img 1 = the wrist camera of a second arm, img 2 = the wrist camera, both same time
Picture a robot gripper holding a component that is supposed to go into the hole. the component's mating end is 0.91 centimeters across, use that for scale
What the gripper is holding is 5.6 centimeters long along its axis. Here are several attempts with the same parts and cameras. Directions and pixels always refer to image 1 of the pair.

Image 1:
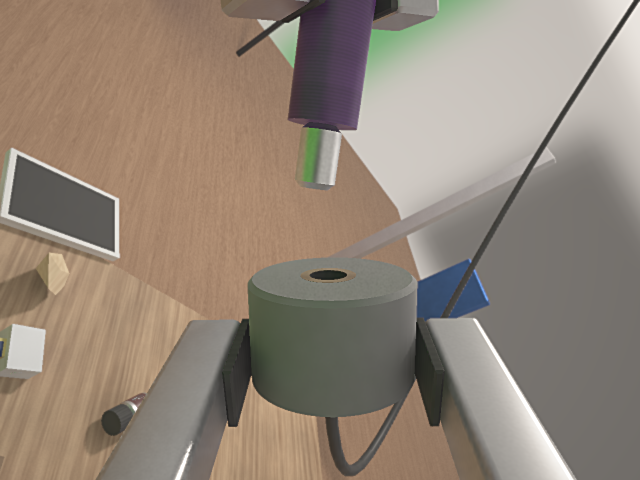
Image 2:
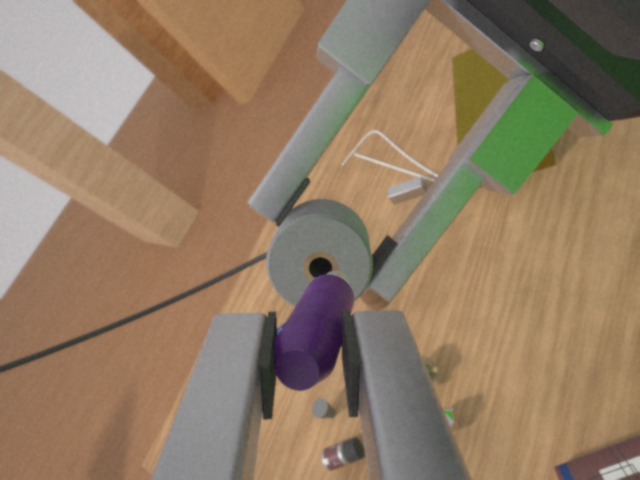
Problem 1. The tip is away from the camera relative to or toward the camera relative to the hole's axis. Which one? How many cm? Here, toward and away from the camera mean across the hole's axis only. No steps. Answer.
toward, 0.72 cm
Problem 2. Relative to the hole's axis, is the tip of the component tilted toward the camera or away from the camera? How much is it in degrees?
toward, 2 deg
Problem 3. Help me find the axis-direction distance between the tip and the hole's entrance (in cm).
2.21 cm

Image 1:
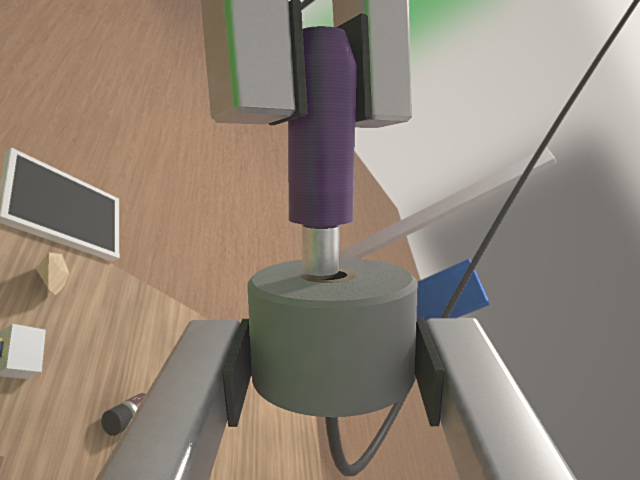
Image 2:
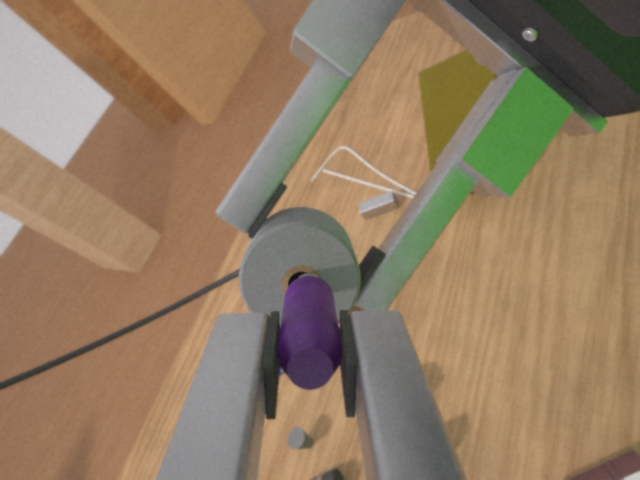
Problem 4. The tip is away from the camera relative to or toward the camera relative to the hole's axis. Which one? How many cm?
toward, 0.15 cm
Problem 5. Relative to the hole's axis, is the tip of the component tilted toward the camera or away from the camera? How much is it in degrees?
away, 2 deg
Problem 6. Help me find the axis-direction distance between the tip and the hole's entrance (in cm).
0.03 cm
